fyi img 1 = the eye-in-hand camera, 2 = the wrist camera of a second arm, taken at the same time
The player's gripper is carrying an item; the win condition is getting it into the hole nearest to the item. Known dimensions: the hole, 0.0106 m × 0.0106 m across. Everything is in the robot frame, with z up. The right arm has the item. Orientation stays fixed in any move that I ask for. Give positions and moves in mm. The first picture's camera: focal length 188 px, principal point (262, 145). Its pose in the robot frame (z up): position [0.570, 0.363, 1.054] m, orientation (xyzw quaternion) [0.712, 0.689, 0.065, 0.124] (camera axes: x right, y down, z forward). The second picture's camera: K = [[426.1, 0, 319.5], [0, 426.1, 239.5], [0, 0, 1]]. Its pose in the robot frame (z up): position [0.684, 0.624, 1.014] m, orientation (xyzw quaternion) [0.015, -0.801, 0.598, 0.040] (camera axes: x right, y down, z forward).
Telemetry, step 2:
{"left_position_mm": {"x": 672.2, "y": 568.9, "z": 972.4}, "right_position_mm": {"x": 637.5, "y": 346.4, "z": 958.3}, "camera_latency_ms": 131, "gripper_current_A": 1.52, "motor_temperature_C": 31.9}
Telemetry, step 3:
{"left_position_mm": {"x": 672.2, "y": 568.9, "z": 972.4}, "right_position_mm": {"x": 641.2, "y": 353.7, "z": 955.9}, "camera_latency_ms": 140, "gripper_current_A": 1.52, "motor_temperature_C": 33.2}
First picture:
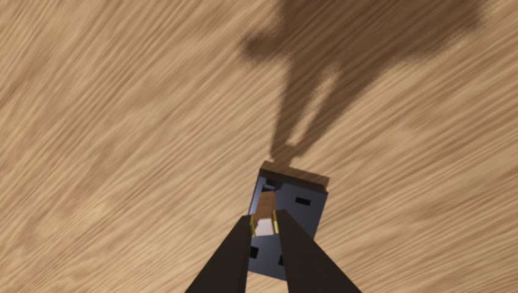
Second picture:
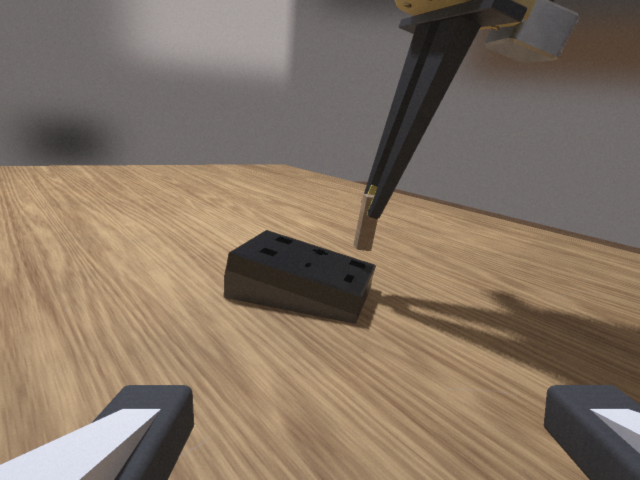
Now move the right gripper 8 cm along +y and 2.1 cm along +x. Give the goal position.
{"x": 662.2, "y": 433.7, "z": 955.9}

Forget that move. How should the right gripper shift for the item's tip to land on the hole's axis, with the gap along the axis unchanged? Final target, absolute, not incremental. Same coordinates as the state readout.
{"x": 641.2, "y": 353.5, "z": 955.9}
